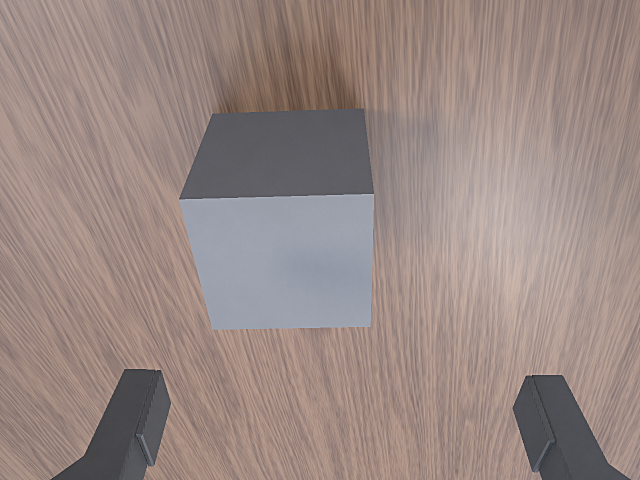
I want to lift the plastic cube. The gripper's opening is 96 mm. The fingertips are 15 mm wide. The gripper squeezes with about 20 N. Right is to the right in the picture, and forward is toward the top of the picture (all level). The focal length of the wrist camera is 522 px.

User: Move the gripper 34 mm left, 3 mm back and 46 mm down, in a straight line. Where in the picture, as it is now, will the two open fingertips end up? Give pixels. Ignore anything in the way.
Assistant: (102, 276) and (379, 280)

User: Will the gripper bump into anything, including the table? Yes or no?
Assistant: No
